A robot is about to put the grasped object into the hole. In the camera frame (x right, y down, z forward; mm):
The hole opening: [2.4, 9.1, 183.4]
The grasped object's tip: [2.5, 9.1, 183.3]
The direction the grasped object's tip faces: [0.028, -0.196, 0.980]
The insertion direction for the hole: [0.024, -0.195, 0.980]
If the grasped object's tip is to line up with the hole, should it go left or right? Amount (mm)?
0 mm
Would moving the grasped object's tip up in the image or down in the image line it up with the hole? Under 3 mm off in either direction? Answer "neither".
neither
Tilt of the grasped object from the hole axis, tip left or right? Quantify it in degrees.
0°
